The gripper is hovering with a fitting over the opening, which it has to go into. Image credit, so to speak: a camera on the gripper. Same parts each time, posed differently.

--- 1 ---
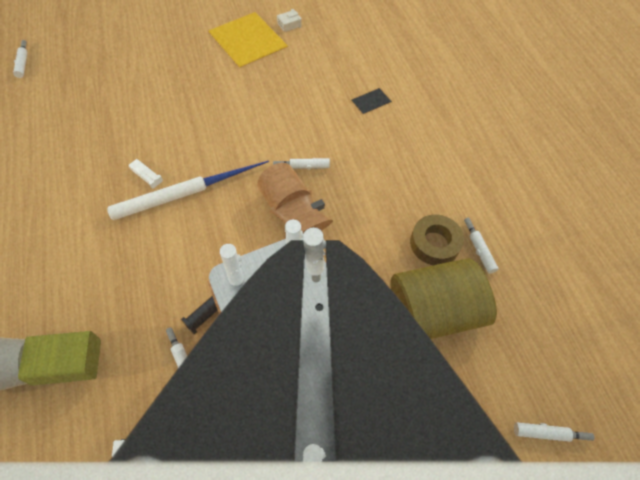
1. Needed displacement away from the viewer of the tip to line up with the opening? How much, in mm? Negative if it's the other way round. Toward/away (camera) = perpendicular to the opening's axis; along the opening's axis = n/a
-1.9
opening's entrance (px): (319, 307)

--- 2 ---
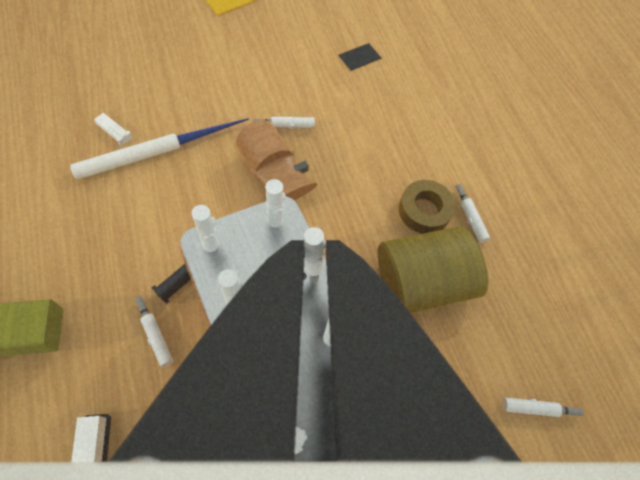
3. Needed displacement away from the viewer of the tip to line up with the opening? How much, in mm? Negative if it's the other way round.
1.7
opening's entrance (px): (302, 276)

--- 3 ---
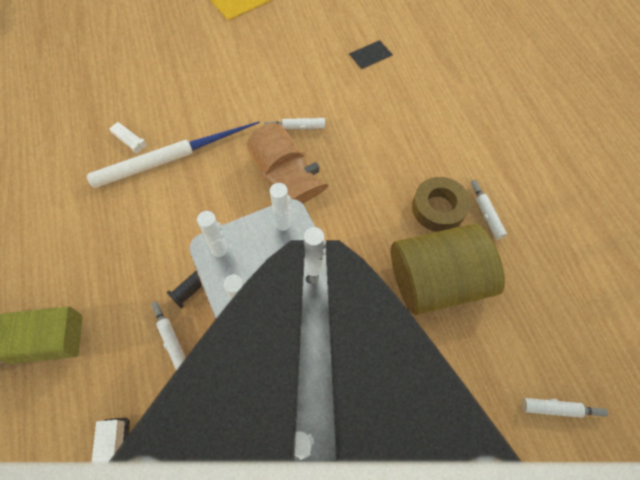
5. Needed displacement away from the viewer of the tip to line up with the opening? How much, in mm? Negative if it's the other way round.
1.1
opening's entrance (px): (310, 279)

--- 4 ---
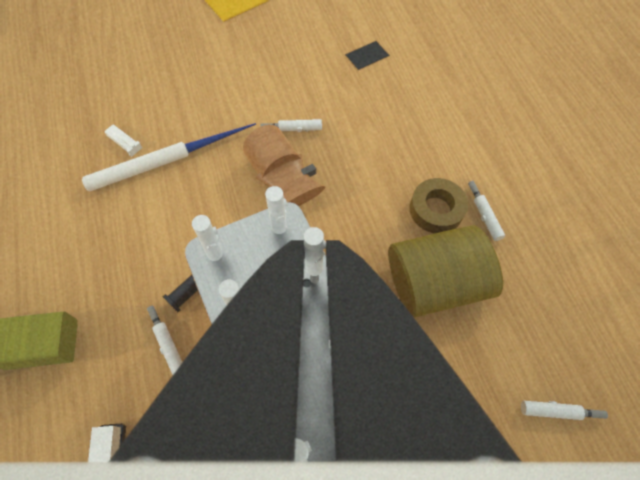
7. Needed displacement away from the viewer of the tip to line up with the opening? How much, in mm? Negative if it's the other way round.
-0.8
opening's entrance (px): (306, 282)

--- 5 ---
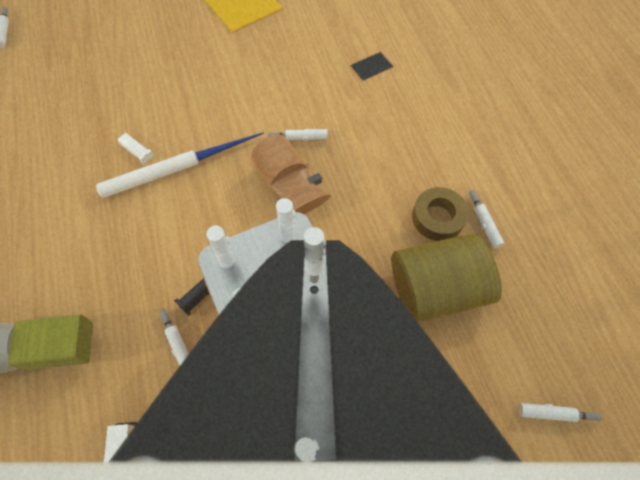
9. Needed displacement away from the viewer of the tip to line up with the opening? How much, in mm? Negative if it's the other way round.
0.0
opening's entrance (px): (314, 289)

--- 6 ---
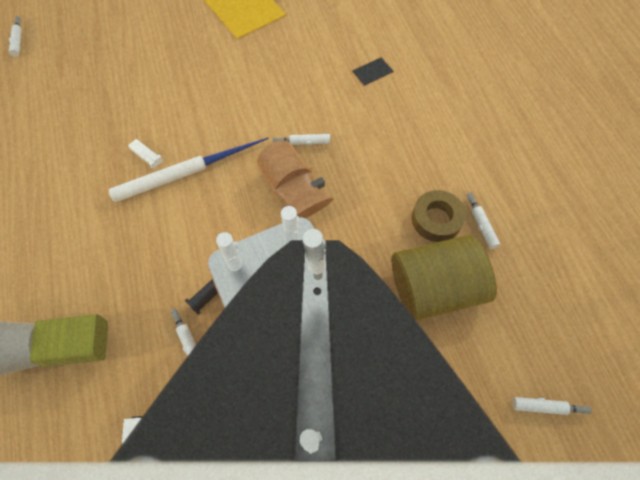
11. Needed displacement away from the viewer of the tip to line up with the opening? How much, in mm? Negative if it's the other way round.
2.0
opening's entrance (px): (317, 291)

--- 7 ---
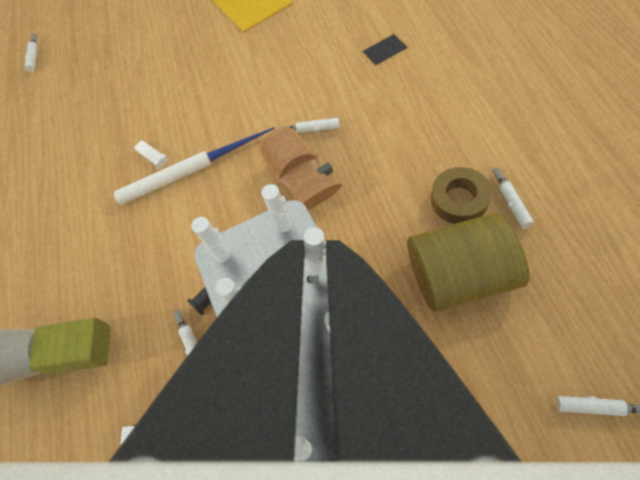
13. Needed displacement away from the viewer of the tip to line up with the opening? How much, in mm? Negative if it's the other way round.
0.7
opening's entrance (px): (311, 279)

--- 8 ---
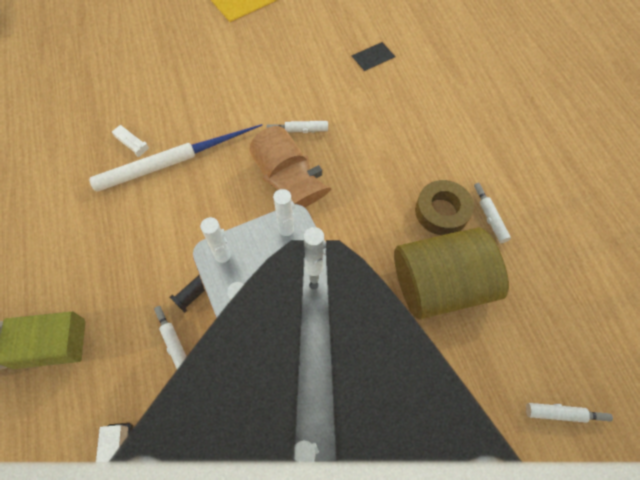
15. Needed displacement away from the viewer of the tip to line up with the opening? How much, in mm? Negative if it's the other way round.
-1.3
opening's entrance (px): (313, 285)
